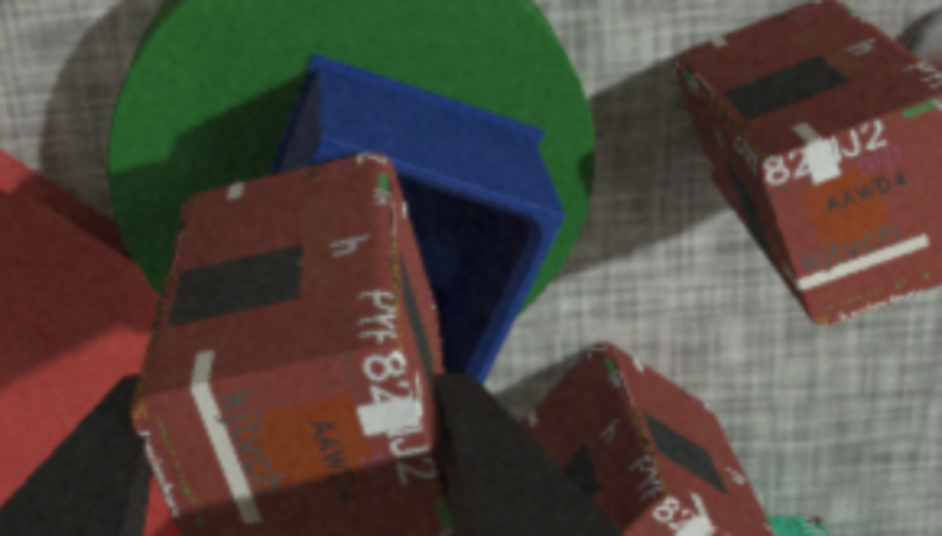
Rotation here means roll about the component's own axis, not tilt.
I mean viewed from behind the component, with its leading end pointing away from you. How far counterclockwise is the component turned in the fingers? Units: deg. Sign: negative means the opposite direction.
16
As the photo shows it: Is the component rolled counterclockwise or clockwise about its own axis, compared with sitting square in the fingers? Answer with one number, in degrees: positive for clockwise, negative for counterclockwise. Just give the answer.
-16
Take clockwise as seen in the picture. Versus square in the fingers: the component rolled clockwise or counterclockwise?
counterclockwise
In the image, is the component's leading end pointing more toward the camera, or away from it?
away
